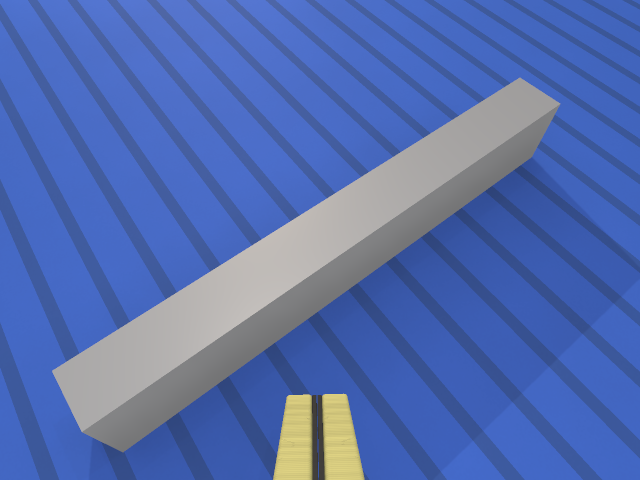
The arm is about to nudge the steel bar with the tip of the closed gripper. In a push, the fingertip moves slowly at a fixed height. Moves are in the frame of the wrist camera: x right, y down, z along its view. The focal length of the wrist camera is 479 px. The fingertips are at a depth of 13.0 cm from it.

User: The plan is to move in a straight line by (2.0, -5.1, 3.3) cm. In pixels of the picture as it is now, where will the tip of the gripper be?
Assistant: (376, 225)

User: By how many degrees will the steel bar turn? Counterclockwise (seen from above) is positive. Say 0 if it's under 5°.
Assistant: 0
